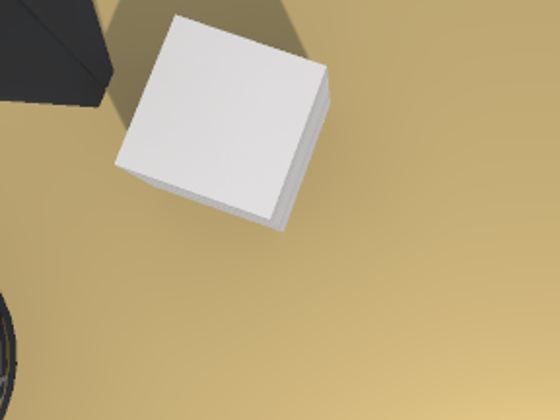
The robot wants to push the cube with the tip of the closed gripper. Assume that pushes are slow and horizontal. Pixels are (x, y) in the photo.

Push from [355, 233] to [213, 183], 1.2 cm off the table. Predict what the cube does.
It slides, and turns clockwise by about 25° (seen from above).

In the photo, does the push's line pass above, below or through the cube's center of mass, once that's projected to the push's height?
Below it

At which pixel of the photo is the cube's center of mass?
[233, 131]

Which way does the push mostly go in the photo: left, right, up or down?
left
